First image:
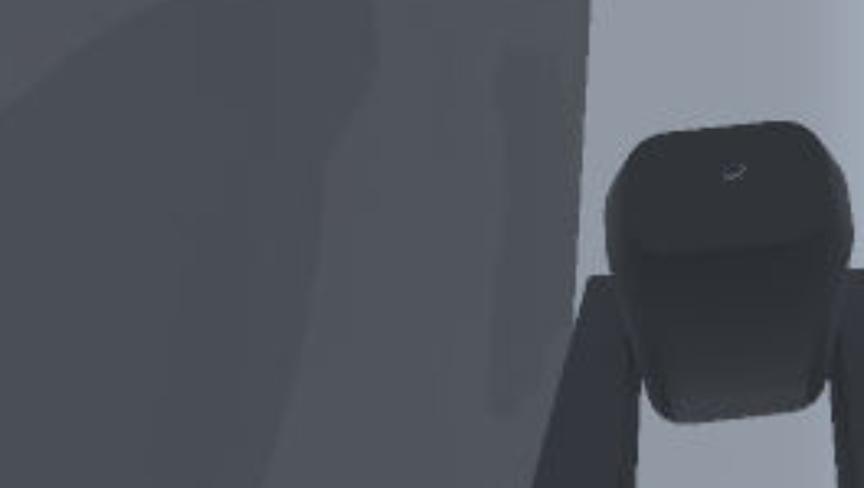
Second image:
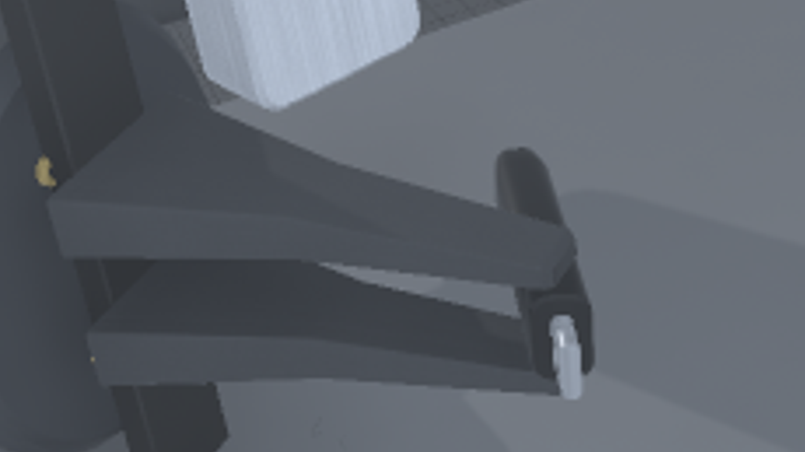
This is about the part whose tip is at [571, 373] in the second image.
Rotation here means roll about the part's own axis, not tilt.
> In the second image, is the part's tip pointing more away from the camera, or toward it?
Toward

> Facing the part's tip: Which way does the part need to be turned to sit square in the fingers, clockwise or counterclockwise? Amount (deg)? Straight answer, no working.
5° counterclockwise
